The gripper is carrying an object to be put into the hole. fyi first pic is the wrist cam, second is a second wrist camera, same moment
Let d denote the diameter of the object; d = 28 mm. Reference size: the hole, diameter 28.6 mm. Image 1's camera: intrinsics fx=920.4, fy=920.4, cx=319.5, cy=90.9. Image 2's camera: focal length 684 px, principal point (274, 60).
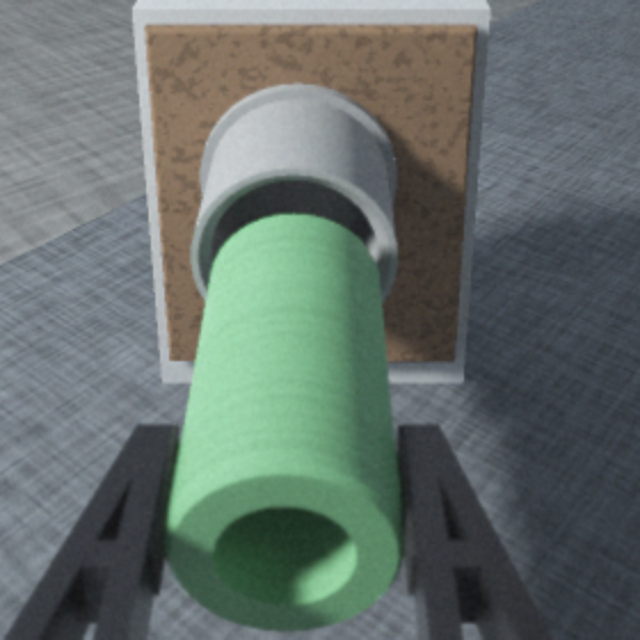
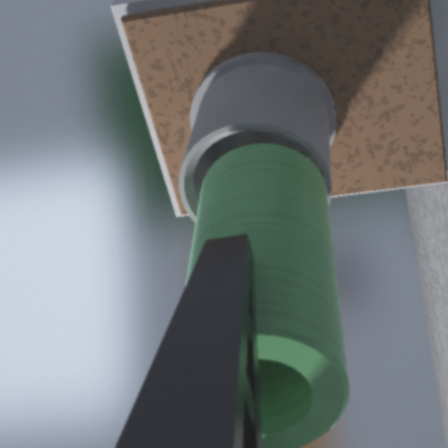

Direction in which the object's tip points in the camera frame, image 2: [0.00, -0.42, 0.91]
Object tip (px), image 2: (263, 197)
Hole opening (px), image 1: (294, 260)
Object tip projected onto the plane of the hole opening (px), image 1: (295, 272)
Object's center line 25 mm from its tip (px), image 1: (290, 395)
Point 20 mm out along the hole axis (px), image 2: (247, 249)
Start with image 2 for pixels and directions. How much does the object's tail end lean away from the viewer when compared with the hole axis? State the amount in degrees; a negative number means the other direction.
-1
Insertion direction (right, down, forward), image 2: [0.05, -0.44, 0.90]
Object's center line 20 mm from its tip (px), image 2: (262, 259)
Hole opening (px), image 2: (254, 189)
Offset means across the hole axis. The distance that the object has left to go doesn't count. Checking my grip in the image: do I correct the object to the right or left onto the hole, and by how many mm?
Left, 2.2 mm
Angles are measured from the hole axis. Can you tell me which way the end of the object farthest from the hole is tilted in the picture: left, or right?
Right
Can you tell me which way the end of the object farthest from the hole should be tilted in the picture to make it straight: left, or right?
Left
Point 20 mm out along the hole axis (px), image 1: (290, 334)
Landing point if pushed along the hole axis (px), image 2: (264, 187)
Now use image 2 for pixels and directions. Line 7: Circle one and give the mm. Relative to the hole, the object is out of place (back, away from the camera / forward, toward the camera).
Forward, toward the camera, 0.9 mm
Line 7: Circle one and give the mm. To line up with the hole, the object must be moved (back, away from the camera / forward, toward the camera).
Back, away from the camera, 0.9 mm
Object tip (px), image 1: (295, 285)
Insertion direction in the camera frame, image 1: [0.00, -0.38, 0.93]
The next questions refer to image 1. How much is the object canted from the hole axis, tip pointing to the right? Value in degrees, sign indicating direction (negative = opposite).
0
